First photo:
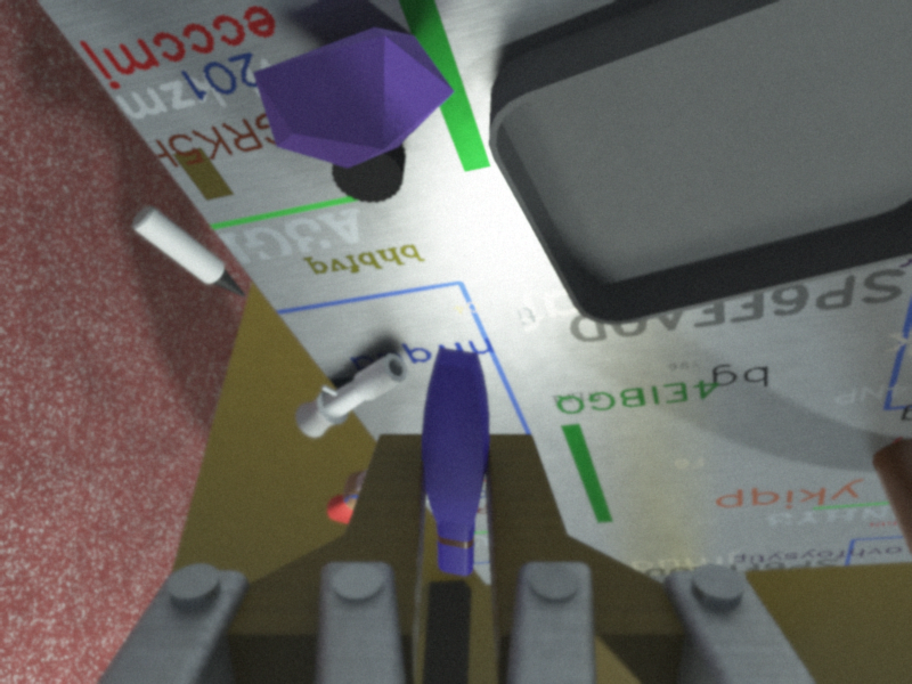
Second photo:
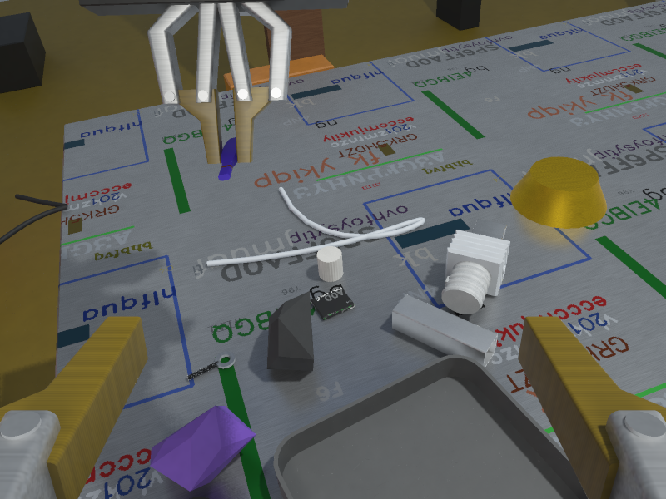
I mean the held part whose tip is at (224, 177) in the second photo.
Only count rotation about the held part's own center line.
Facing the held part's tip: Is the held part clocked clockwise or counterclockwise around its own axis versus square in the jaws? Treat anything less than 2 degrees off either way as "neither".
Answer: counterclockwise

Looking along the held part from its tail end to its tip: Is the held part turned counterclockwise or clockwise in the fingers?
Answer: clockwise

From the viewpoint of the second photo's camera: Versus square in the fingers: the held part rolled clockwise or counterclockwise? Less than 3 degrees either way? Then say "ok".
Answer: counterclockwise
